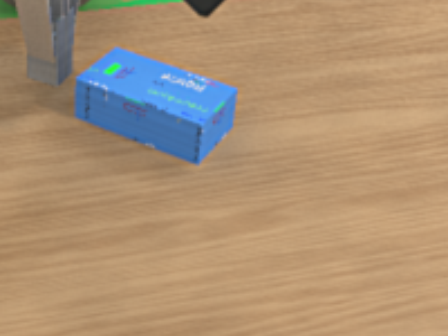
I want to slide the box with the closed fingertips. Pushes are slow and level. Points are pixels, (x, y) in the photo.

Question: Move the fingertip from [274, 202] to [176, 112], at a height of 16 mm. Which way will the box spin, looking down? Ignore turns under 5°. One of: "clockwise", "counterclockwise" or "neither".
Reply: neither
